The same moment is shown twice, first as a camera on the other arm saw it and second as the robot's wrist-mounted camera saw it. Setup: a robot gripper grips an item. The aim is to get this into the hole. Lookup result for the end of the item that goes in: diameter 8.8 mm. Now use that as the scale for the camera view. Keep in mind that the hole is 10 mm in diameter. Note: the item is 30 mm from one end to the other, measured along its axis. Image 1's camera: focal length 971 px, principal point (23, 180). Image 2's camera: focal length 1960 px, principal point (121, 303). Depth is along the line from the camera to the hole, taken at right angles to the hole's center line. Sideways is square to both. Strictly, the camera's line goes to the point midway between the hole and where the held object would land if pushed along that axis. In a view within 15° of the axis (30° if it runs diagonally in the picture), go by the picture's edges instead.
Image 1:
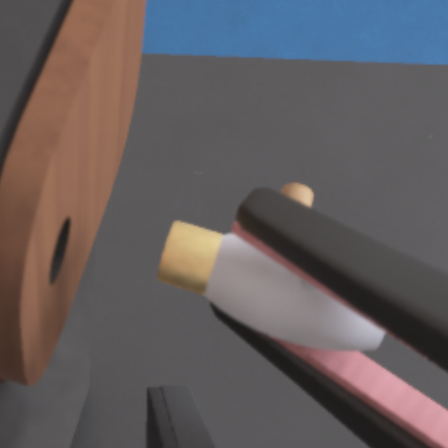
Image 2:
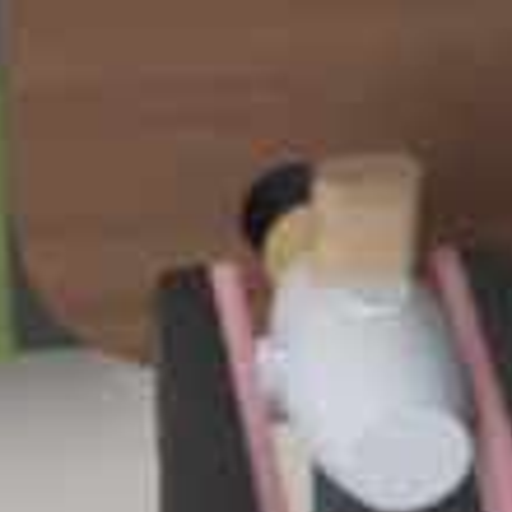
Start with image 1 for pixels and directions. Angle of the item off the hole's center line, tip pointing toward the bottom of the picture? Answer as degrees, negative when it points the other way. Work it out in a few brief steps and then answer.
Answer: Tip at (165, 250)
20 mm back along its center line: (309, 295)
If it were straight, that would be at (311, 288)
The difference has a component of 7.3 px toward the bottom of the picture
At about 7.46 px/mm, that's 7.3 / 7.46 = 1.0 mm
Its rear end leans asin(1.0 / 20) = 3° that way, so its tip points toward the top of the picture
Answer: -3
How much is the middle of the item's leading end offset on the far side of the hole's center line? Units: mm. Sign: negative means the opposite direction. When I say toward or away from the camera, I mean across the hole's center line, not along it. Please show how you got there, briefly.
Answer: Image 1: tip at (165, 250), hole at (60, 250)
Image 2: tip at (316, 247), hole at (295, 213)
Let g be the gap along the axis, d the offset away from image 1's camera, and s the offset downward in image 1
s ≈ -3.9 mm
In image 1 it looks 14.1 mm out along the axis: 0.99 g + 0.17 d = 14.1
In image 2 it looks 0.5 mm across the axis (right is positive): 0.98 d + 0.18 s = 0.5
Solving: g = 14.0 mm, d = 1.2 mm
Answer: 1.2
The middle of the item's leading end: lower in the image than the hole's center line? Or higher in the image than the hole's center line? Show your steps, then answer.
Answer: Tip at (165, 250), hole at (60, 250)
Gap along the axis ≈ 14.1 mm
Pushed straight in, it lands at (68, 224)
Its miss has a component of 27.5 px toward the top of the picture
Scale that way ≈ 7.09 px/mm
Offset = 27.5 / 7.09 = 3.9 mm
Answer: Higher
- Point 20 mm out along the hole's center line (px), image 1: (200, 288)
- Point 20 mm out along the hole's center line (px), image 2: (340, 323)
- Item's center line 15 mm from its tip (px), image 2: (358, 345)
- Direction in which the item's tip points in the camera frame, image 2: [-0.13, -0.51, 0.85]
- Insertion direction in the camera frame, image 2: [-0.10, -0.48, 0.87]
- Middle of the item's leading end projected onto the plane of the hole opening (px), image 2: (285, 174)
